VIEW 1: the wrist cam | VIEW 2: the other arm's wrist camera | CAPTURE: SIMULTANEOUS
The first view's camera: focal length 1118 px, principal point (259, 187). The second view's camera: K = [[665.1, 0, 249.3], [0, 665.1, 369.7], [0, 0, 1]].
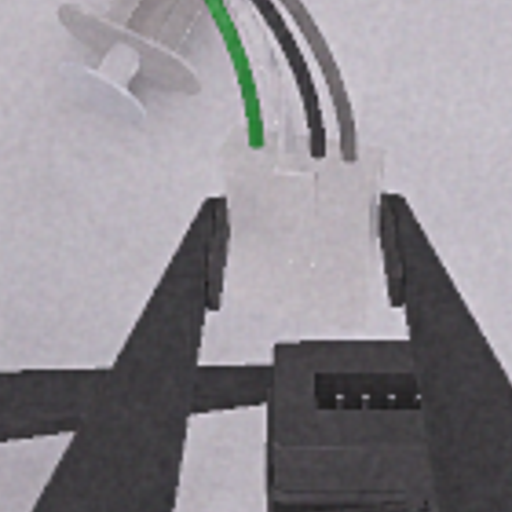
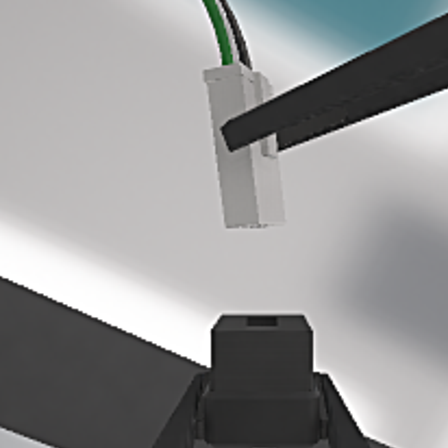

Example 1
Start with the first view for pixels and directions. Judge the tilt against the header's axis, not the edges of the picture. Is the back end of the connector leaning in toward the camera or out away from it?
away

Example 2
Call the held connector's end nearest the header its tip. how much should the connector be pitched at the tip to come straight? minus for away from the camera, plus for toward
-7°

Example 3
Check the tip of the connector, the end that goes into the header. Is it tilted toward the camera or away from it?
Toward the camera

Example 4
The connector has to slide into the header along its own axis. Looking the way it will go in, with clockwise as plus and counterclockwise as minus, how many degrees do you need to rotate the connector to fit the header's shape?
-16°

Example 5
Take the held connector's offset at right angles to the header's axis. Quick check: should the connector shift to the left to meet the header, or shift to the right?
It should shift to the right.

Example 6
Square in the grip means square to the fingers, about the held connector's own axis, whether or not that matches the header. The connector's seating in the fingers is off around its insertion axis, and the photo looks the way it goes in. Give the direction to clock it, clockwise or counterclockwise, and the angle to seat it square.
counterclockwise, 16°

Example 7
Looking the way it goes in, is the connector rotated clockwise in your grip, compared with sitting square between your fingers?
Yes

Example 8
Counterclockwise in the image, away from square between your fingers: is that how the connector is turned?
No
